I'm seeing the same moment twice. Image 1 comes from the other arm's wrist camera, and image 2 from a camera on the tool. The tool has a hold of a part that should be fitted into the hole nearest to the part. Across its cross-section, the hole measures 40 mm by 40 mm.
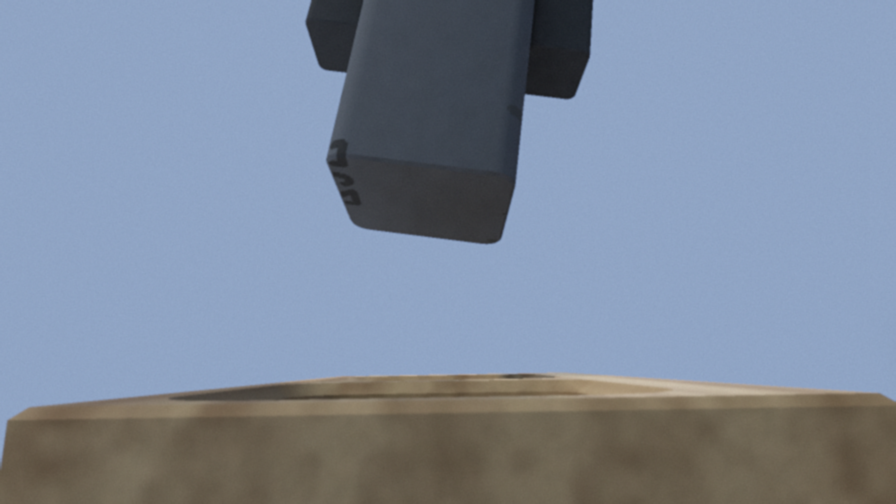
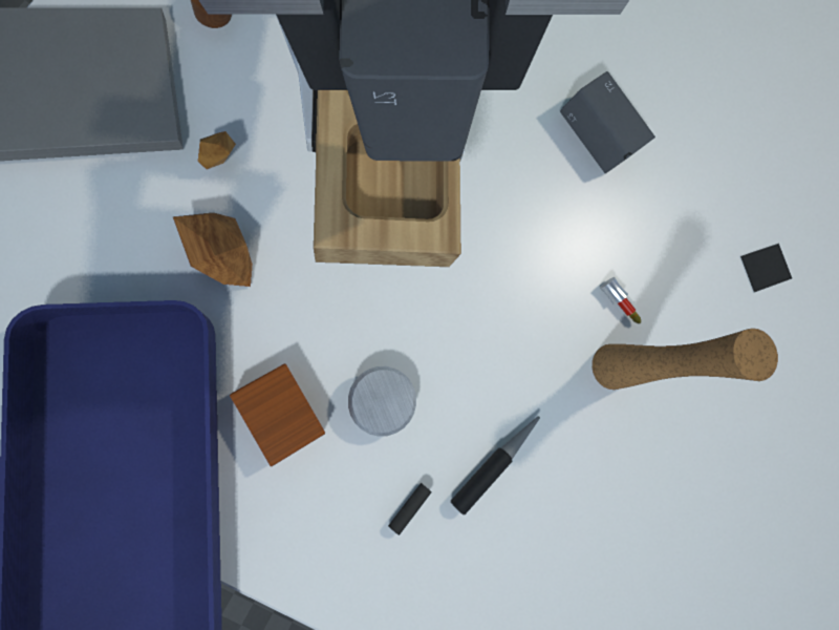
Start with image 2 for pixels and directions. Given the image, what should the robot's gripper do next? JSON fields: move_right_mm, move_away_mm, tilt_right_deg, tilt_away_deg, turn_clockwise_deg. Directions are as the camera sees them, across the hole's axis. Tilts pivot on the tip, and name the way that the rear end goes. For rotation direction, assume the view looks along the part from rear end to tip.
{"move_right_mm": -1.1, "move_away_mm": -6.6, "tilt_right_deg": 6, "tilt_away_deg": 10, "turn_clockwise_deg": 0}

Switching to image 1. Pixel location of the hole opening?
(439, 377)

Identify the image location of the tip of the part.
(422, 206)

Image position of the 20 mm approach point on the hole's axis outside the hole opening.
(437, 277)

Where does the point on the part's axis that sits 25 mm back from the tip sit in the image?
(439, 101)

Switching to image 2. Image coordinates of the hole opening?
(396, 169)

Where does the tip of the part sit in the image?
(414, 112)

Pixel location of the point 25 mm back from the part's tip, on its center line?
(414, 79)

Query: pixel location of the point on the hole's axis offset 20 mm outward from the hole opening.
(402, 146)

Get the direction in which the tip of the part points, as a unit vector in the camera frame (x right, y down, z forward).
[-0.01, 0.01, 1.00]

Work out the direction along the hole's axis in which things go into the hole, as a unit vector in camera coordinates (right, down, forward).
[-0.16, 0.15, 0.98]

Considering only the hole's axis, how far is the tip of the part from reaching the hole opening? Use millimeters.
33.4 mm

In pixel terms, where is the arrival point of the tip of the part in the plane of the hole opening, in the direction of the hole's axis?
(402, 155)

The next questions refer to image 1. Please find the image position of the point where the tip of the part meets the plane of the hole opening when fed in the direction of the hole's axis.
(423, 378)
